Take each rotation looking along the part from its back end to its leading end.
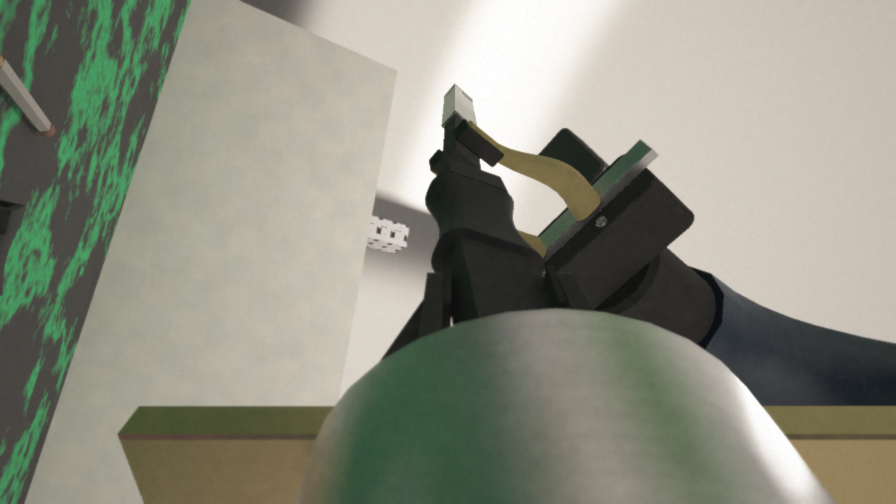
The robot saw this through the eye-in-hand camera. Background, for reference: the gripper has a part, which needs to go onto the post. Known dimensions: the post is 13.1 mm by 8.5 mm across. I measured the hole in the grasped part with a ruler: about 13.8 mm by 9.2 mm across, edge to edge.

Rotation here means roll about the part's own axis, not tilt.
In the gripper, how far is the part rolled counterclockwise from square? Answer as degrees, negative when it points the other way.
-21
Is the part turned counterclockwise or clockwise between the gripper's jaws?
clockwise
